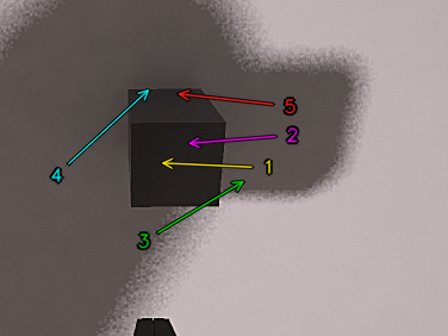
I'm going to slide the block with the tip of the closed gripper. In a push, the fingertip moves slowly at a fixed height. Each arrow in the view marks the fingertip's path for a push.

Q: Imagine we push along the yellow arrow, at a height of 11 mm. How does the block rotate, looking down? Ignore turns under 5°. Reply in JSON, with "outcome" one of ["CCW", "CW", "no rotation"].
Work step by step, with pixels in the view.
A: The push goes from (251, 167) to (163, 163).
In the view, it goes mostly left.
The center of mass is at (169, 142). Projected to the push's height, it's at (166, 132).
The push's line passes below the center of mass.
Pushing left, below the center of mass, turns it clockwise.
Answer: {"outcome": "CW"}
